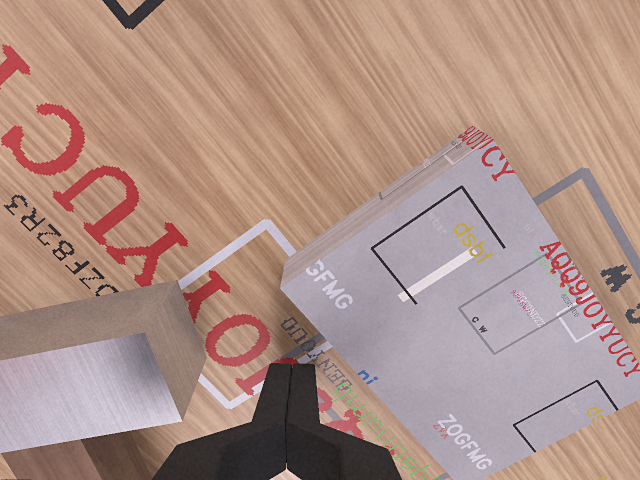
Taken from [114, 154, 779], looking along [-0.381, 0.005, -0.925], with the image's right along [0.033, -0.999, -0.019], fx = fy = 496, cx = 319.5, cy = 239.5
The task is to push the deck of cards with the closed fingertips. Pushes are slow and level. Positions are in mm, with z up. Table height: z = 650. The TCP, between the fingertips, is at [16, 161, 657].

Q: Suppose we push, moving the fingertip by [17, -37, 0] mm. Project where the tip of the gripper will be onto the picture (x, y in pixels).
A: [421, 343]

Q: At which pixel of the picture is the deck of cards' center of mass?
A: [466, 323]

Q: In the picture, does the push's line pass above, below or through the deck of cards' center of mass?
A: Through it

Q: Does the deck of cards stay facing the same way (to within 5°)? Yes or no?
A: Yes
